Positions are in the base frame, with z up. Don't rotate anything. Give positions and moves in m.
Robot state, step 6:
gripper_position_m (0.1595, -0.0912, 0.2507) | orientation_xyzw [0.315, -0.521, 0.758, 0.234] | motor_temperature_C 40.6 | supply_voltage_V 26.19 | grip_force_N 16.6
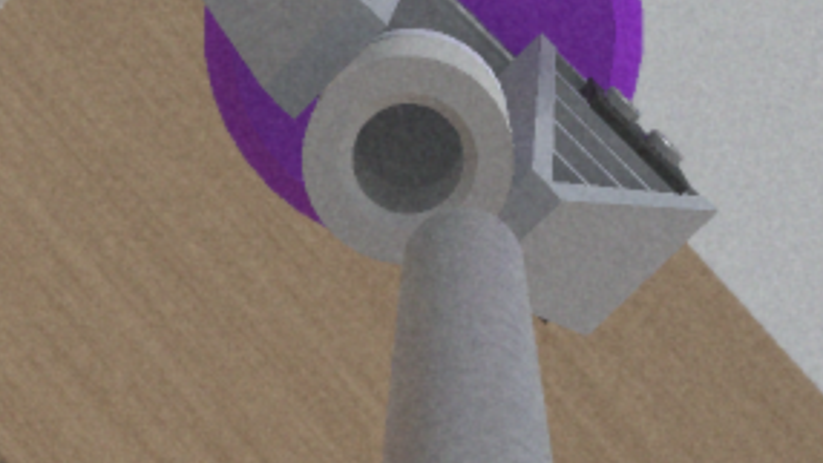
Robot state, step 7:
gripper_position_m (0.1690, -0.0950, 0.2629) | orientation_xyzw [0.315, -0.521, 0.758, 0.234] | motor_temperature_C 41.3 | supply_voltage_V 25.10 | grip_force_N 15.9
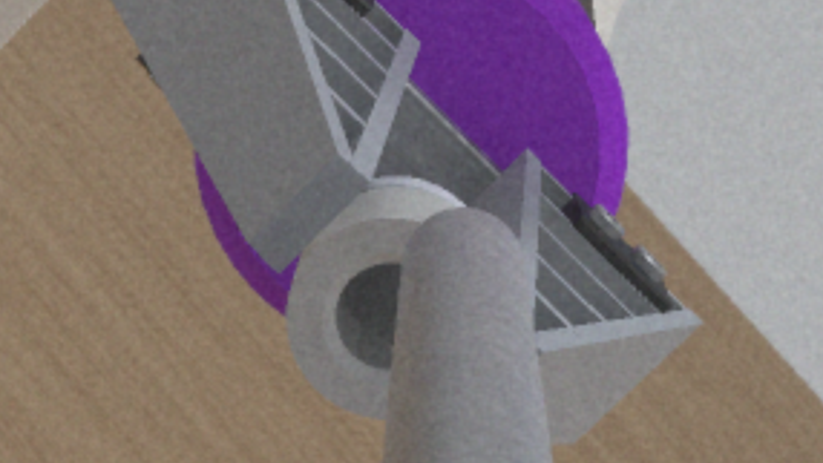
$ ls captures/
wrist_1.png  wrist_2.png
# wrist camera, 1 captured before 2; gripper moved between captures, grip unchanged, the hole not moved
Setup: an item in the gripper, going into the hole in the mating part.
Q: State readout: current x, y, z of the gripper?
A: (0.1690, -0.0950, 0.2629)

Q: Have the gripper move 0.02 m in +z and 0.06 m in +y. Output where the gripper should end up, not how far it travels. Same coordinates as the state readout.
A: (0.1690, -0.0350, 0.2829)

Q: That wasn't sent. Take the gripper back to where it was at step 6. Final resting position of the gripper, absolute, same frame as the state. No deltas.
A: (0.1595, -0.0912, 0.2507)

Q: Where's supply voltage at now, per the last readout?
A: 25.10 V
